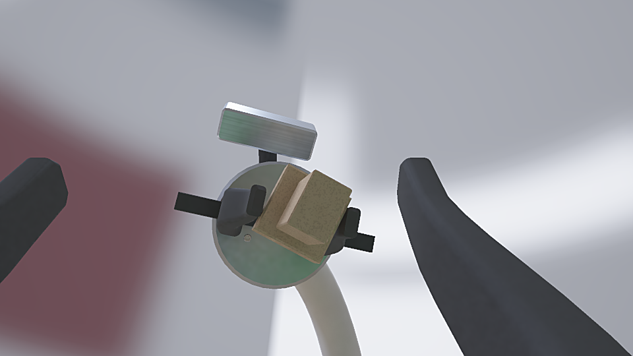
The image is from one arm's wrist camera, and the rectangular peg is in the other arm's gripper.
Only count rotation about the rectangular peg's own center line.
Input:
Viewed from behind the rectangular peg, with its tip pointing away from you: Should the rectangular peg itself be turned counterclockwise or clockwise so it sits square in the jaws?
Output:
clockwise
